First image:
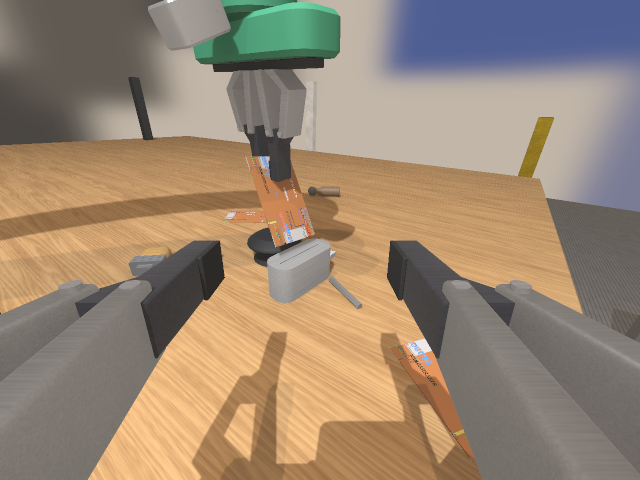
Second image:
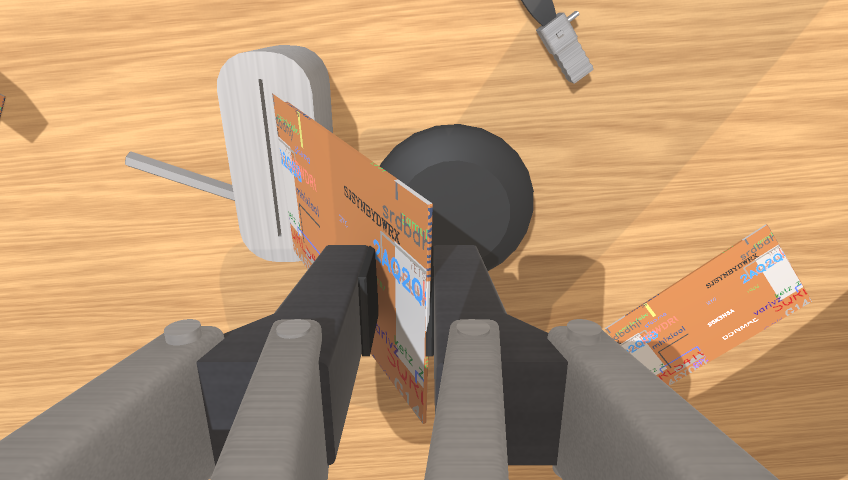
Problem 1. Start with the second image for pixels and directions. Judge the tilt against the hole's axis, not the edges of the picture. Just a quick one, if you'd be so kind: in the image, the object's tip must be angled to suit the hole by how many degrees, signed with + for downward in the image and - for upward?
+5°

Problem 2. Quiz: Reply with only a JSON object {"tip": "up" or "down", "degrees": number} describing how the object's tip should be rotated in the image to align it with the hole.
{"tip": "down", "degrees": 5}

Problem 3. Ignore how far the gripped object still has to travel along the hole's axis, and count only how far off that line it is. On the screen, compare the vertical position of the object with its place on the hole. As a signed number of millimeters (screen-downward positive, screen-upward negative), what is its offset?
+2.0 mm

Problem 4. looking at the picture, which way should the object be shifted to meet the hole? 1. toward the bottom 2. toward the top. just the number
2

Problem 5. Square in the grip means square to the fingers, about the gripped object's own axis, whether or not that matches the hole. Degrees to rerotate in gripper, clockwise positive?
-2°

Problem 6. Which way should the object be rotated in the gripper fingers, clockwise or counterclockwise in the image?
Counterclockwise

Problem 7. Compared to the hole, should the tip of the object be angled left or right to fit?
Right.

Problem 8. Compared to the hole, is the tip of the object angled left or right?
Left.

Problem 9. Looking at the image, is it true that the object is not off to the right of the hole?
No

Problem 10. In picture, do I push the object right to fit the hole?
No

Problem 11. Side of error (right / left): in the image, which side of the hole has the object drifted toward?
Right
